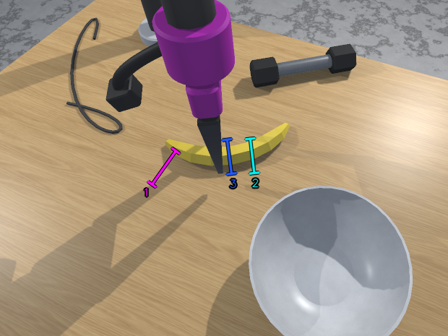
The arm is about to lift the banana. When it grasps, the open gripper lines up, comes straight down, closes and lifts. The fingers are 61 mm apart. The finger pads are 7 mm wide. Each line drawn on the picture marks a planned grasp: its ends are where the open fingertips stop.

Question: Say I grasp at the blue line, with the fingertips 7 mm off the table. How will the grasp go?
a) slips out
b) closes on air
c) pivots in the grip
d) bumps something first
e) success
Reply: e
